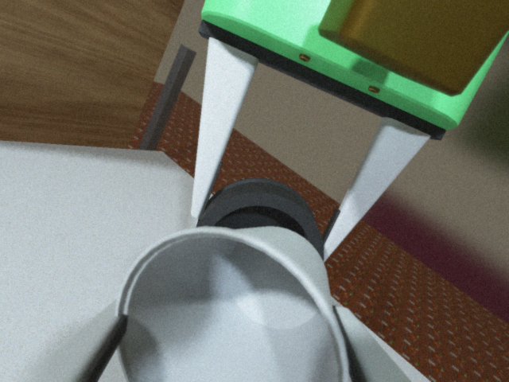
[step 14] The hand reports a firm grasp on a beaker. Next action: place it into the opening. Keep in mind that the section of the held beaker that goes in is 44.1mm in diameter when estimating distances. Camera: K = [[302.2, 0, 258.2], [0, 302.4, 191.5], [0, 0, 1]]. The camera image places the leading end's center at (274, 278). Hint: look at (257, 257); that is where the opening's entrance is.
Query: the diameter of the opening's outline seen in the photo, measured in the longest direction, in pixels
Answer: 108 px

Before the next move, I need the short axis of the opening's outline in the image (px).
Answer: 98 px

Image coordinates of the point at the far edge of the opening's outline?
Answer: (261, 303)

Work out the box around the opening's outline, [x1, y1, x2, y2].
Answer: [203, 205, 311, 304]

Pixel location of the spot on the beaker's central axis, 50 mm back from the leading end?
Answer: (219, 348)

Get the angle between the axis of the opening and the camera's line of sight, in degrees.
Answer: 27°

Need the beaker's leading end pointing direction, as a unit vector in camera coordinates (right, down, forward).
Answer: [0.33, -0.09, 0.94]

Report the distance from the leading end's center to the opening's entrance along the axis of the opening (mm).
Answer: 29.0 mm

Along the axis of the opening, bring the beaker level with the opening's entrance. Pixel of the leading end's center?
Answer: (270, 248)

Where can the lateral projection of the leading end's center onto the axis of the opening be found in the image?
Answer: (258, 289)

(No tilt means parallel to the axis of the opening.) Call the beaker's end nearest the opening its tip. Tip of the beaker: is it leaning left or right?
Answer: Right.

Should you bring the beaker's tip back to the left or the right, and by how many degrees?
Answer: The left, 20°

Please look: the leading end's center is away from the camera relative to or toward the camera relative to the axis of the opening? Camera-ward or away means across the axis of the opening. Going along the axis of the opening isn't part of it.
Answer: Toward

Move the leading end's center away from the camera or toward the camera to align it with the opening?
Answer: Away

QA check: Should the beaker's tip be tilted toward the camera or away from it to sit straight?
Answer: The tip should be tilted 11° toward the camera.
